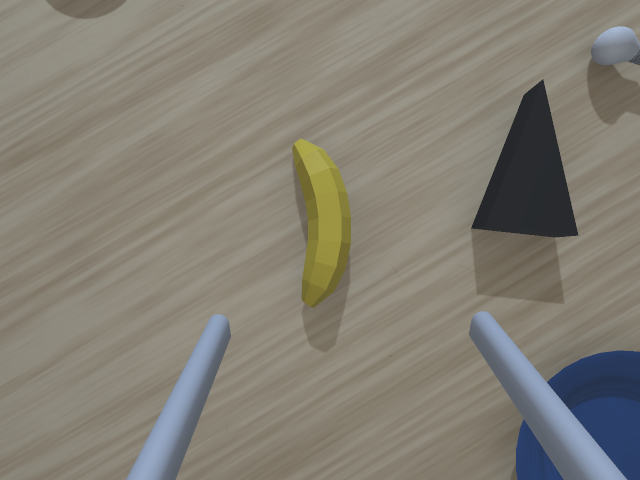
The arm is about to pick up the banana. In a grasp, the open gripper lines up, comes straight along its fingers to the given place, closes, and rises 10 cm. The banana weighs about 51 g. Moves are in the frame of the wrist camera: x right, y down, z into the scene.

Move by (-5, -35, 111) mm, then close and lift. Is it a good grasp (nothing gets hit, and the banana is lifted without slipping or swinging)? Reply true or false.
true

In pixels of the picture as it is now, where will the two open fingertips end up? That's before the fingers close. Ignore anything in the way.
(266, 235) and (390, 233)

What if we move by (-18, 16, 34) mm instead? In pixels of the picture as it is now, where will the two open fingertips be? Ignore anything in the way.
(211, 341) and (397, 339)

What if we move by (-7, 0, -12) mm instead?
(200, 335) and (463, 332)

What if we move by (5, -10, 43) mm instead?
(264, 282) and (439, 280)

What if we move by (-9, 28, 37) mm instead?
(232, 363) and (413, 361)

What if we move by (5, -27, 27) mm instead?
(258, 249) and (451, 247)

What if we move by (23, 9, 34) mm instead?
(299, 326) and (484, 324)

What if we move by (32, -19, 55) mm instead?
(318, 263) and (481, 261)
